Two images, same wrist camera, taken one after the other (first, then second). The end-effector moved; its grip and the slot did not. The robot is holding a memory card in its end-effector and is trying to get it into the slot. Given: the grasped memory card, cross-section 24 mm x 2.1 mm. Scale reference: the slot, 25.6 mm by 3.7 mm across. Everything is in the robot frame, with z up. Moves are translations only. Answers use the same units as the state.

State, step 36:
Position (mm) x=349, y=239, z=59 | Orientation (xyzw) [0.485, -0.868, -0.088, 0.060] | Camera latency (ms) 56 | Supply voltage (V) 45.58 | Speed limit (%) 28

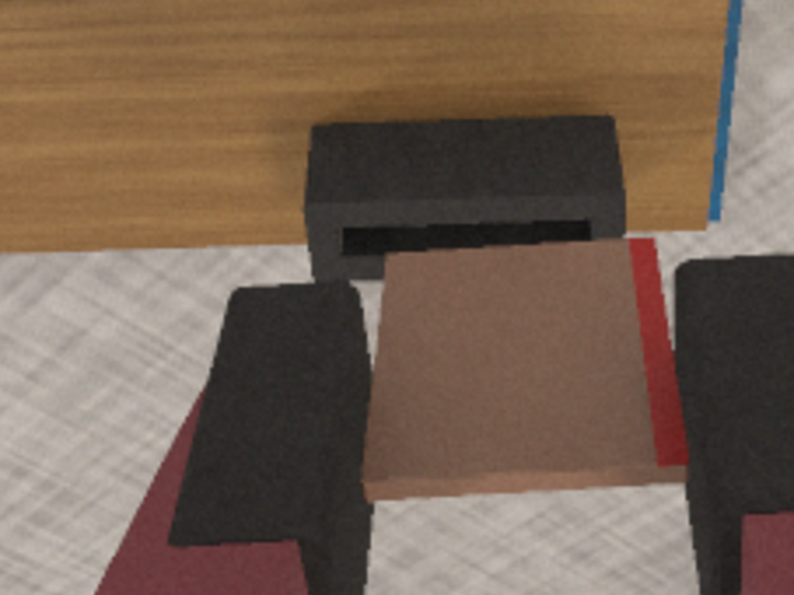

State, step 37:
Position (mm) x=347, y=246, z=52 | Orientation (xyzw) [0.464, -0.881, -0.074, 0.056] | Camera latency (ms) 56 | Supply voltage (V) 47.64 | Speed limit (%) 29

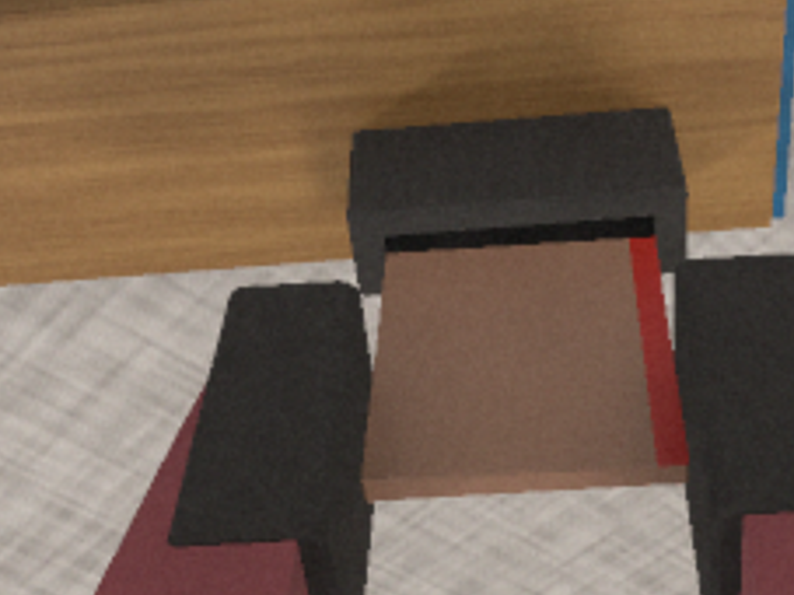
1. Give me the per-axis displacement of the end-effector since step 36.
x=-2, y=7, z=-7
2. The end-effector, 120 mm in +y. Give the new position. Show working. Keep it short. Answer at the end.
Now at x=347, y=246, z=52
Move by x=0, y=120, z=0
x: 347 + 0 = 347
y: 246 + 120 = 366
z: 52 + 0 = 52
Answer: x=347, y=366, z=52
